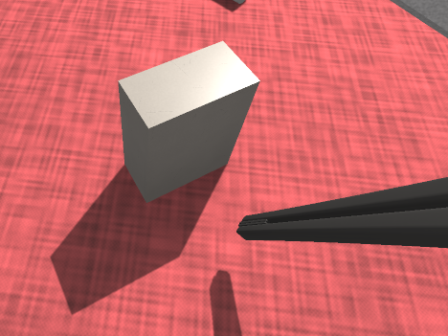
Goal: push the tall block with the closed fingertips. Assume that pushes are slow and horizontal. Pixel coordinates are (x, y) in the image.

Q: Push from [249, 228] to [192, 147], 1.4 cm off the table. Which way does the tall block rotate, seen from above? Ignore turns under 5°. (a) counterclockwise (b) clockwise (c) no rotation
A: a
